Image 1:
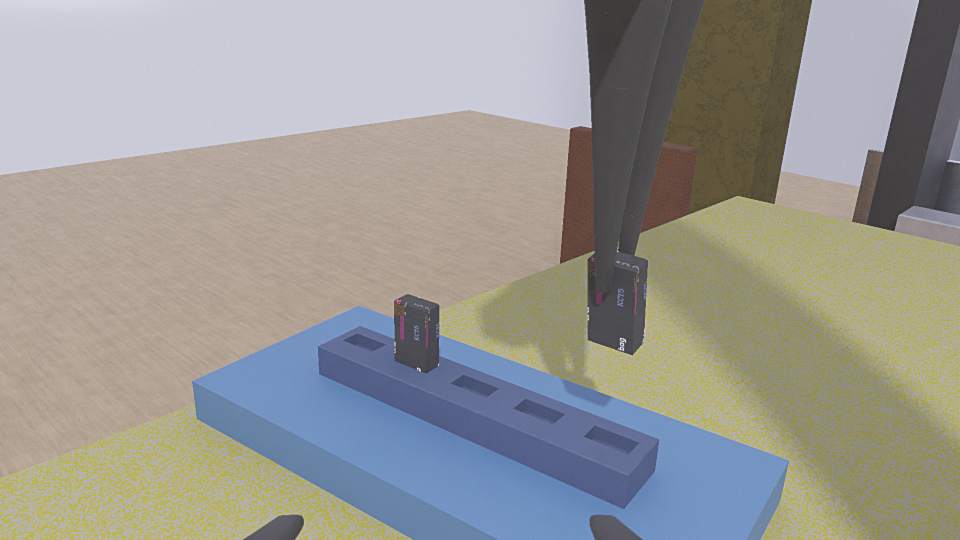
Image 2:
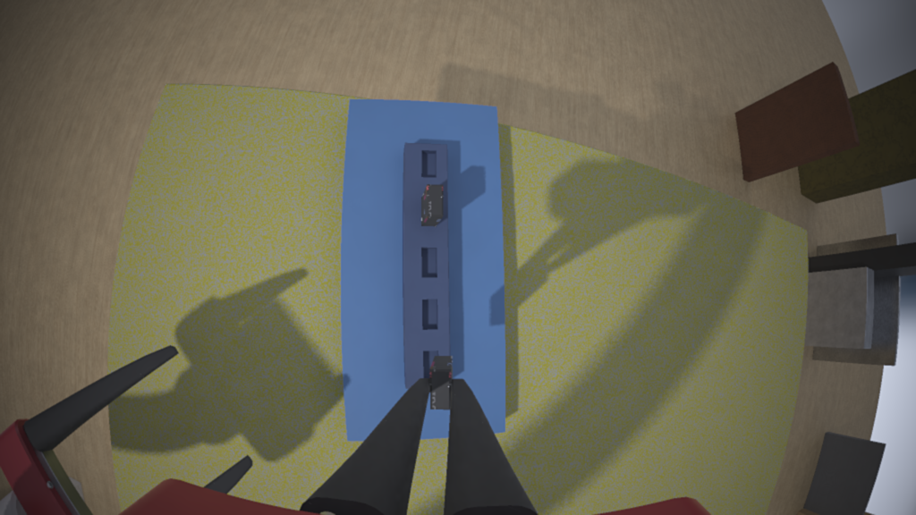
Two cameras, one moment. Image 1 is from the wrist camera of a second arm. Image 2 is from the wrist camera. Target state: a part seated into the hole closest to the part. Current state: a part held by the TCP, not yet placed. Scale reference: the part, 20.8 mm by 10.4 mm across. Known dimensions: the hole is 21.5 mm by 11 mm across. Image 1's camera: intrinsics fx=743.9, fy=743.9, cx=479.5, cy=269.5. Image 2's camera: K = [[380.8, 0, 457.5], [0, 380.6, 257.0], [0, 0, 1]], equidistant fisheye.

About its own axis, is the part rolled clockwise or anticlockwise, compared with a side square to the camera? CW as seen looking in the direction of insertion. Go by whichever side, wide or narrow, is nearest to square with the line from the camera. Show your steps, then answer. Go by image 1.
Across its leading end, its midline runs from (595, 336) to (636, 349)
Square to the camera, that would run from (592, 342) to (638, 344)
So it's rolled about 26° clockwise
Final answer: clockwise

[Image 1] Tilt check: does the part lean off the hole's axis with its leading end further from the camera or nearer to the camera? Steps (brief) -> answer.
If it were straight, the part would be seen about 64° from end-on
It's seen about 54° from end-on
Its tail end leans 64 - 54 = 10° nearer to the camera, so its leading end points further from the camera
Final answer: further

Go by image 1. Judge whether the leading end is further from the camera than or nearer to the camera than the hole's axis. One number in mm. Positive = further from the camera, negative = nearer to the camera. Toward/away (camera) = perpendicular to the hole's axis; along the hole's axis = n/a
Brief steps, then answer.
Image 1: leading end at (615, 343), hole at (611, 439)
Image 2: leading end at (443, 372), hole at (431, 365)
Let g be the gap along the axis, d the offset away from image 1's camera, and s the offset to the right in image 1
s ≈ -2.8 mm
In image 1 it looks 39.5 mm out along the axis: 0.83 g + 0.55 d = 39.5
In image 2 it looks 3.9 mm across the axis (right is positive): 0.99 d - 0.15 s = 3.9
Solving: g = 45.3 mm, d = 3.5 mm
Final answer: +3.5

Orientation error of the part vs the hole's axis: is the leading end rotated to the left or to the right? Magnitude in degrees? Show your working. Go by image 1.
Leading end at (615, 343)
30 mm back along its center line: (617, 282)
If it were straight, that would be at (622, 276)
The difference has a component of 5.0 px to the left
At about 2.54 px/mm, that's 5.0 / 2.54 = 2.0 mm
Its tail end leans asin(2.0 / 30) = 4° that way, so its leading end points to the right
Final answer: right, 4°
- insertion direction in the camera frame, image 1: [-0.03, 0.93, 0.37]
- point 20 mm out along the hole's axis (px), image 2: (434, 371)
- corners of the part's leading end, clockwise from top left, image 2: (436, 357), (450, 357), (450, 387), (436, 387)
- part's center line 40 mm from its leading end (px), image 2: (440, 389)
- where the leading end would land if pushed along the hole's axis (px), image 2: (434, 360)
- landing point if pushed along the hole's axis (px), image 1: (605, 434)

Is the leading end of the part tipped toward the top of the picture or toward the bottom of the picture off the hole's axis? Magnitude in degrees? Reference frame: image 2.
up, 1°

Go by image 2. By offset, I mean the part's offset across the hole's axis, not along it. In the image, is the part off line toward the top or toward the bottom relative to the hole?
Toward the top

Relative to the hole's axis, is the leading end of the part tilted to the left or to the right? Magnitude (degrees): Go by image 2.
right, 11°

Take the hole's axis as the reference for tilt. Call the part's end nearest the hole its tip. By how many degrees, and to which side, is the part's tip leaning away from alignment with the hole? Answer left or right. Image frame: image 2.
11 degrees, right
